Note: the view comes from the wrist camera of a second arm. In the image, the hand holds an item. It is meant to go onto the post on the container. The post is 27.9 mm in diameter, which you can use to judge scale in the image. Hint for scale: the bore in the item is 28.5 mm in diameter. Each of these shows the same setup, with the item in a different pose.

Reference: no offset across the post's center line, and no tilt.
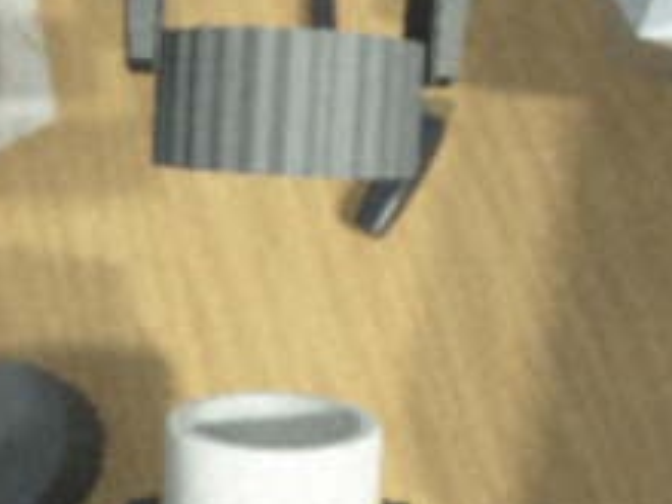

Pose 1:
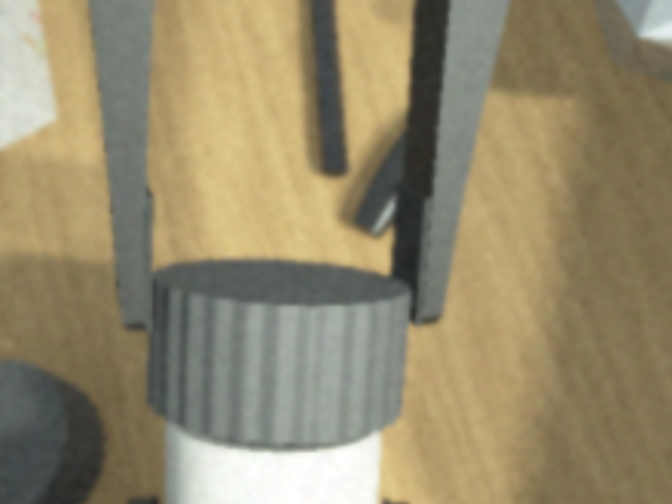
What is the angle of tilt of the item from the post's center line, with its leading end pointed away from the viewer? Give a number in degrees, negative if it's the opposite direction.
1

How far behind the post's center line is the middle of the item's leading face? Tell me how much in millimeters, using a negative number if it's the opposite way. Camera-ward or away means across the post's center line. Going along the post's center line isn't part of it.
0.0

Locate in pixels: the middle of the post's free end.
[273, 419]

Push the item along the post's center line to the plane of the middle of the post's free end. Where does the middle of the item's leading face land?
[273, 419]

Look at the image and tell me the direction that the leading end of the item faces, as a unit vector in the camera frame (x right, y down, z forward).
[-0.08, 0.98, 0.19]

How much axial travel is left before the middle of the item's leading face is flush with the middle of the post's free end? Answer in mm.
2.3 mm

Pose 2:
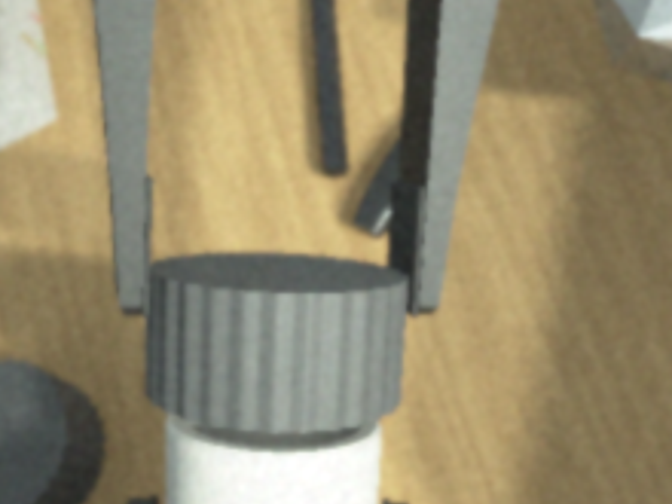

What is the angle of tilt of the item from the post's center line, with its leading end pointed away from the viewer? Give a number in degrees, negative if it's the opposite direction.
0

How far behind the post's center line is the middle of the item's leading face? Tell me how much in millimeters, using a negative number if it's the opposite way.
0.1

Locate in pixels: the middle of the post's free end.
[273, 419]

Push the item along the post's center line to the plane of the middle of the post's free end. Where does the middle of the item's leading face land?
[272, 418]

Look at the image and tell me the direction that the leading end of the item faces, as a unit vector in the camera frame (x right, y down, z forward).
[-0.06, 0.98, 0.17]

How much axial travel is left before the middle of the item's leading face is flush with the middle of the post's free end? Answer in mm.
3.4 mm

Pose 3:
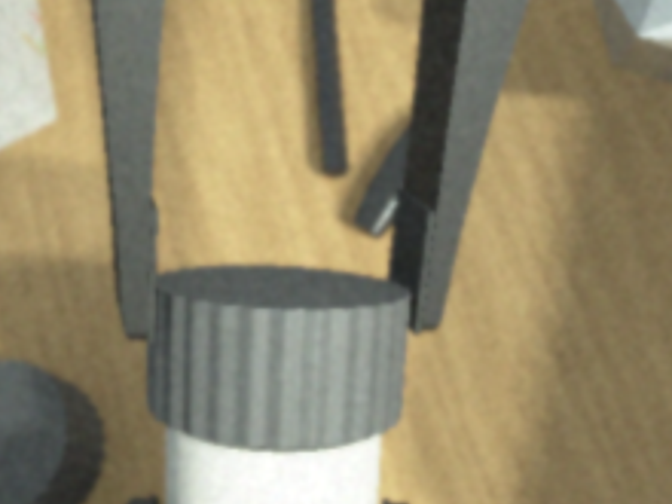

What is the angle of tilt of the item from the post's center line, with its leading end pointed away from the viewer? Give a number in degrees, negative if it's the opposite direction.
0

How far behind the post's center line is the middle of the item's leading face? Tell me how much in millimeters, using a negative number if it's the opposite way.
0.0

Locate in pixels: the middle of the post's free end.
[273, 419]

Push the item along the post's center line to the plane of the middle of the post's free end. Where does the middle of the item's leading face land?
[273, 419]

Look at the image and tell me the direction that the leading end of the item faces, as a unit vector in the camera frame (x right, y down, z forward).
[-0.07, 0.98, 0.17]

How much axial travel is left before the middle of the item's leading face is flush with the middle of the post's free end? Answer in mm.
1.6 mm

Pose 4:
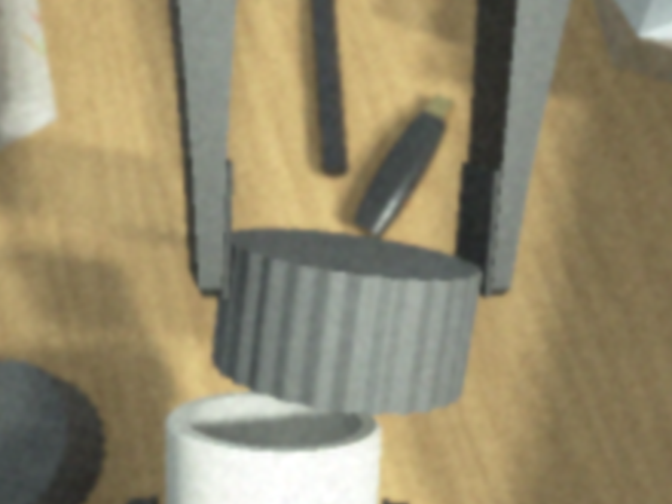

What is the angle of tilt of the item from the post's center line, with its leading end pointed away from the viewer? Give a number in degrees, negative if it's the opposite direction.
1

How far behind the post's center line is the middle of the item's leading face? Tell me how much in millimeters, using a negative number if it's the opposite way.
2.0

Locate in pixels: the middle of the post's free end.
[273, 419]

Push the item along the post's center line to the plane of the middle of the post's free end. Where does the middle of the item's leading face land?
[334, 417]

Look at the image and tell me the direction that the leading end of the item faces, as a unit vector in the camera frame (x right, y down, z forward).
[-0.15, 0.97, 0.19]

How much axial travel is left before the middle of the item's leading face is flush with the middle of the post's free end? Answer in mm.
6.1 mm

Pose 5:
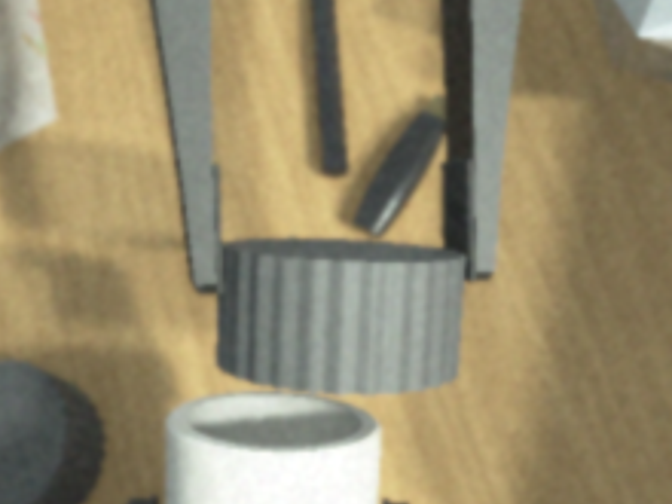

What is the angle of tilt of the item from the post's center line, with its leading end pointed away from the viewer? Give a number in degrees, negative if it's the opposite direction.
-2

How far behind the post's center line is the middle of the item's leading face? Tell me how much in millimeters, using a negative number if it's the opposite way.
7.7

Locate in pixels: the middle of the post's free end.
[273, 419]

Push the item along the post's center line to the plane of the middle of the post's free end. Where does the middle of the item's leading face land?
[335, 405]

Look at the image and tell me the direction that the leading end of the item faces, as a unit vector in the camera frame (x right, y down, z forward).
[-0.05, 0.99, 0.14]

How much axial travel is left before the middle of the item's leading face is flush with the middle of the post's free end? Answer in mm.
5.5 mm
